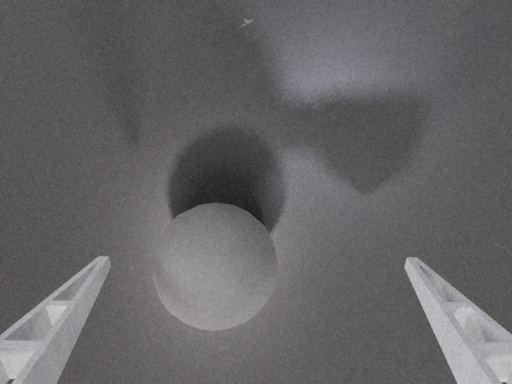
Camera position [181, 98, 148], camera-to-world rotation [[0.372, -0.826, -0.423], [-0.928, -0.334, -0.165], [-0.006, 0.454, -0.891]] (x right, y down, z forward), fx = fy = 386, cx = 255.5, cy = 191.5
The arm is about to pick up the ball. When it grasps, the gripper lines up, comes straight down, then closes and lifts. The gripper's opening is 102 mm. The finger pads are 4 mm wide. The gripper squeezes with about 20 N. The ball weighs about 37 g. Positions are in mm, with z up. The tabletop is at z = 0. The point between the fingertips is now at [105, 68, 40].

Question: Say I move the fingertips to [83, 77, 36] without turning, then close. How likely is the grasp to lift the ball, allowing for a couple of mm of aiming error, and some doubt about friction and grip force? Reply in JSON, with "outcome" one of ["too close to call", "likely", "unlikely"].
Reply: {"outcome": "too close to call"}
